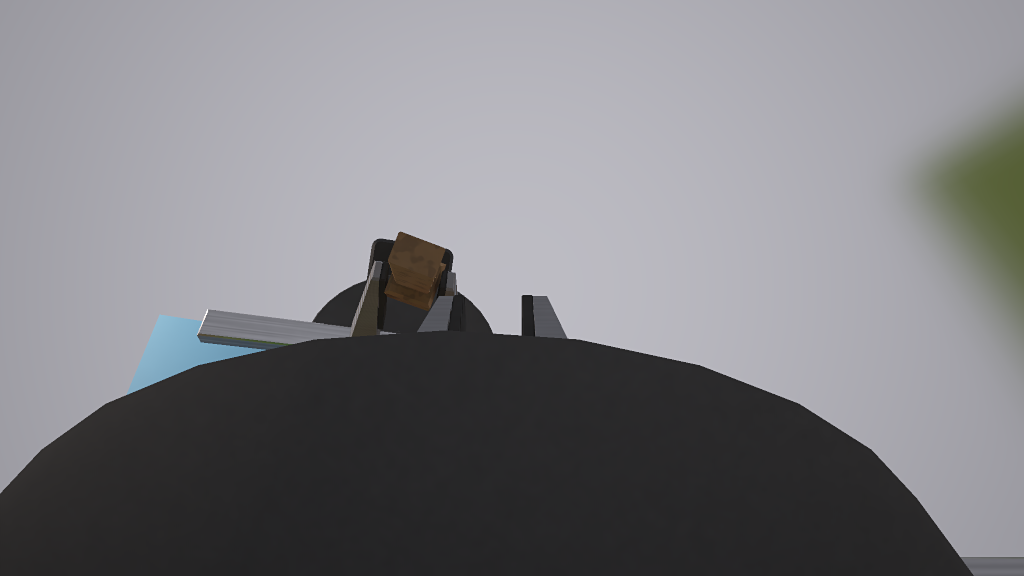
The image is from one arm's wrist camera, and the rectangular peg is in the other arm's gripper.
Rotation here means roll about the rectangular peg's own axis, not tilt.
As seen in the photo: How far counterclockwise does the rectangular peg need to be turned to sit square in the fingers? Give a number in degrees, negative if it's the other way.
12
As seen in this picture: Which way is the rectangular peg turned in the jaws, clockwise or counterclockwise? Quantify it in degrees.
12° clockwise
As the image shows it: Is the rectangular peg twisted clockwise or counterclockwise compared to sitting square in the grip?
clockwise
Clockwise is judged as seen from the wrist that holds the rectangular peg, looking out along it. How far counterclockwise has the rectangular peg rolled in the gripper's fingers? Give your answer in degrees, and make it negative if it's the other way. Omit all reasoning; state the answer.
12
